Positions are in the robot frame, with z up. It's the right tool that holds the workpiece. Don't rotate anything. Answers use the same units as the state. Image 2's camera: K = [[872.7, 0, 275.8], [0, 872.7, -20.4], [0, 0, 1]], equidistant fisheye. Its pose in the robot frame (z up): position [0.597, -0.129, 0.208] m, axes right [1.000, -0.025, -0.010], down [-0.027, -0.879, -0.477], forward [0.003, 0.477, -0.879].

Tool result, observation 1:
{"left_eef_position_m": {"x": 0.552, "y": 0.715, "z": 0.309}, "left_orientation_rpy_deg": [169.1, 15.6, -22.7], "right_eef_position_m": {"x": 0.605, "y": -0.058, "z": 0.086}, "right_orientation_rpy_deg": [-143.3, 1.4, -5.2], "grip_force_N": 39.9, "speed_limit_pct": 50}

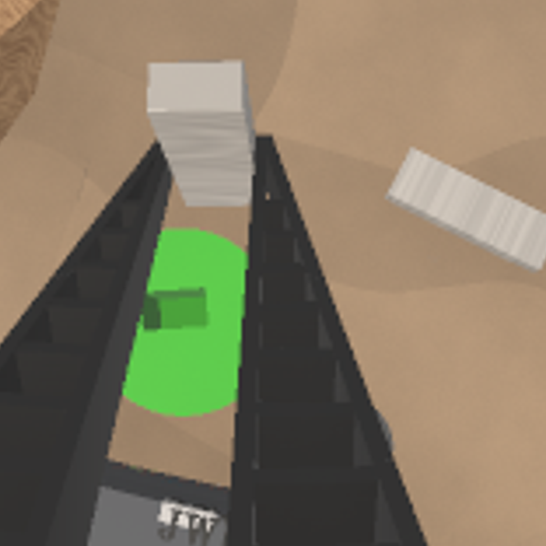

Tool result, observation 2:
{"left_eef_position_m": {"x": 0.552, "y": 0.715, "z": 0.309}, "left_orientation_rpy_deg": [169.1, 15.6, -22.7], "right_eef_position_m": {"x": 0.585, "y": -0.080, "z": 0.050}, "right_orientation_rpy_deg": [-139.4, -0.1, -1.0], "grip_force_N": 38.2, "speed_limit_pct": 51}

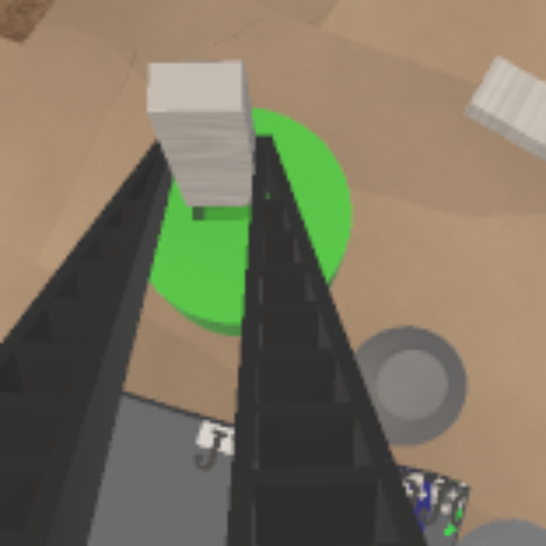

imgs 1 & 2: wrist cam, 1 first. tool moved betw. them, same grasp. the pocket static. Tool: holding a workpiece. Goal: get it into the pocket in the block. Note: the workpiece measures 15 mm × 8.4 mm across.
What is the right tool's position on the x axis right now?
0.585 m

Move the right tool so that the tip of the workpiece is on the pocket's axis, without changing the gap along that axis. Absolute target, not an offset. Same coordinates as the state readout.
{"x": 0.586, "y": -0.081, "z": 0.050}

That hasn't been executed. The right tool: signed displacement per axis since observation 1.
{"x": -0.020, "y": -0.022, "z": -0.036}

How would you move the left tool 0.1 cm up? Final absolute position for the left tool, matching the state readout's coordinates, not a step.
{"x": 0.552, "y": 0.715, "z": 0.310}

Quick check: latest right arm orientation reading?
[-139.4, -0.1, -1.0]
